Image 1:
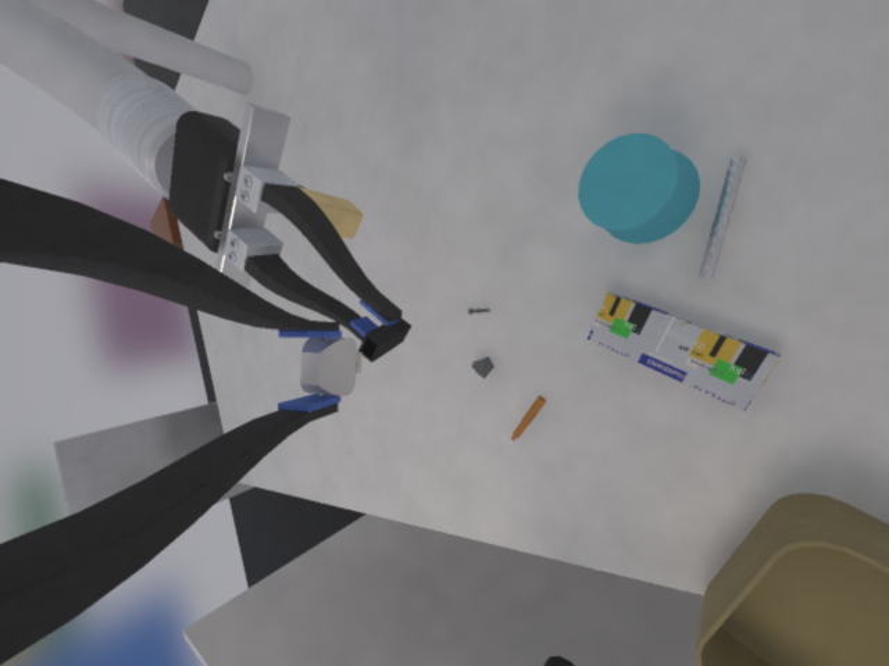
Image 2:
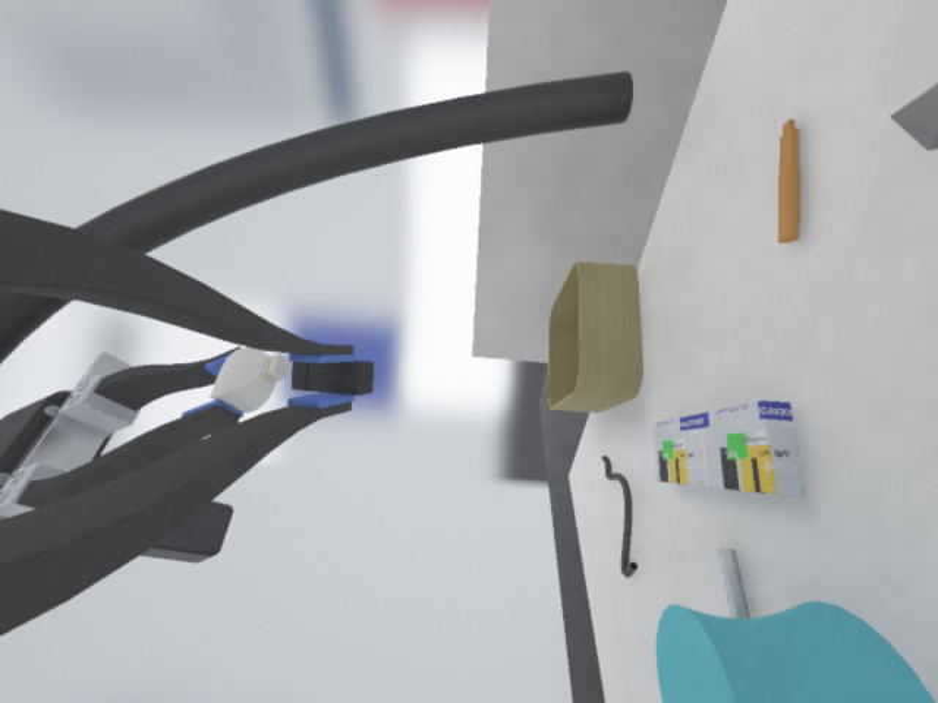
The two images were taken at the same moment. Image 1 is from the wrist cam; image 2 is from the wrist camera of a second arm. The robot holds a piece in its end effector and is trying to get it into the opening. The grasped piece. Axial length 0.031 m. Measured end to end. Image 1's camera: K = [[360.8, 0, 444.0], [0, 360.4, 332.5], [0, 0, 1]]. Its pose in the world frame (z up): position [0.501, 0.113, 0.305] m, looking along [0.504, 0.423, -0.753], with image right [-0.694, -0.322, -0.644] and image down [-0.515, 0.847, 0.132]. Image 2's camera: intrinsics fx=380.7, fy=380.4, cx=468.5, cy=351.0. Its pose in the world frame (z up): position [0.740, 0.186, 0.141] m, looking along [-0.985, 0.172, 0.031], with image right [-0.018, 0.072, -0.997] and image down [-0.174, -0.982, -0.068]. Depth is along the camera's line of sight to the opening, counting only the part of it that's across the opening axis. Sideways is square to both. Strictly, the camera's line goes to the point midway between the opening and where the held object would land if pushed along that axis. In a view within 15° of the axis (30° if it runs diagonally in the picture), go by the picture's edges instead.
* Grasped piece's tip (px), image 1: (355, 362)
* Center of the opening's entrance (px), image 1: (369, 348)
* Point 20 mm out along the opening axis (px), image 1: (340, 365)
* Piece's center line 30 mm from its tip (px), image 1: (311, 368)
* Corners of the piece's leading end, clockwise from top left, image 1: (350, 352), (361, 353), (361, 371), (349, 371)
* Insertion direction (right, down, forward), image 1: [0.40, -0.31, 0.86]
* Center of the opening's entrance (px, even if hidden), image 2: (301, 373)
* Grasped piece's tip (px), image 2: (282, 365)
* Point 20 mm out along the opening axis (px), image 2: (260, 370)
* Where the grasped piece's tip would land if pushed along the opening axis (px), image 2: (303, 367)
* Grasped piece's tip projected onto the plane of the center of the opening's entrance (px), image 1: (369, 353)
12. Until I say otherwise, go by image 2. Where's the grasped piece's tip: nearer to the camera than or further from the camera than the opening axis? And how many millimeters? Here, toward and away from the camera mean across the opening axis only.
Further, 1.0 mm
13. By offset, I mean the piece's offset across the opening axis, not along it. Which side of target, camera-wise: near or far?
Far.
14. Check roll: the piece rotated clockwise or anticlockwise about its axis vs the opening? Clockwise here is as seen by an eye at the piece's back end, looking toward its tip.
Anticlockwise
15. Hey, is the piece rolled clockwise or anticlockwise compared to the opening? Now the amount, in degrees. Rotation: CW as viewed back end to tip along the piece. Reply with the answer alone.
Anticlockwise, 35°
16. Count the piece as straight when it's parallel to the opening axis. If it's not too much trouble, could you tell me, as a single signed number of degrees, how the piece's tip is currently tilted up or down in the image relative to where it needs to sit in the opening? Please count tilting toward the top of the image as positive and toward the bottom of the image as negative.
+21°
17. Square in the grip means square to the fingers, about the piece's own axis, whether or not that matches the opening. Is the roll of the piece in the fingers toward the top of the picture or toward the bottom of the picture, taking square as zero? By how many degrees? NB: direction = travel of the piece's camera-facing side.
Down, 2°
